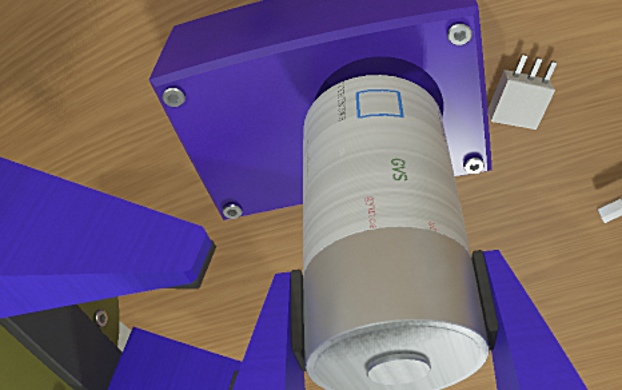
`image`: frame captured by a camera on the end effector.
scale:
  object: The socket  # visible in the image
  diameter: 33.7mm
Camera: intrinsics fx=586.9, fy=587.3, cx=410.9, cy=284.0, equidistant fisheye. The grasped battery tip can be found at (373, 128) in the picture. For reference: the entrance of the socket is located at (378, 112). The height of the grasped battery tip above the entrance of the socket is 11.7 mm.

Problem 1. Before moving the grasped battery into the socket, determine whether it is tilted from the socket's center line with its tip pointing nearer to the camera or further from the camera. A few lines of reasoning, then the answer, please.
If it were straight, the grasped battery would be seen about 37° from end-on
It's seen about 43° from end-on
Its rear end leans 43 - 37 = 6° further from the camera, so its tip points nearer to the camera
=> Nearer

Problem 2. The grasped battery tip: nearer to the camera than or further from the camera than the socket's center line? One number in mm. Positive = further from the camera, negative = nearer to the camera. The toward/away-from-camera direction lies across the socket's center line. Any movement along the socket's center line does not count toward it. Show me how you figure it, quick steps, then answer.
Tip at (373, 128), socket at (378, 112)
Gap along the axis ≈ 11.7 mm
Pushed straight in, it lands at (370, 101)
Its miss has a component of 12.0 px nearer to the camera
Scale that way ≈ 3.16 px/mm
Offset = 12.0 / 3.16 = 3.8 mm
=> -3.8

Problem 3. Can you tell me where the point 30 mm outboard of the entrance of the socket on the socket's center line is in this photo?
(386, 191)

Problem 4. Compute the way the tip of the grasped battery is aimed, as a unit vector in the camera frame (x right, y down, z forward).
[-0.11, -0.84, 0.53]

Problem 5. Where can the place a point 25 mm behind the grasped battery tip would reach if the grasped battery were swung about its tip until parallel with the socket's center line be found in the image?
(378, 201)
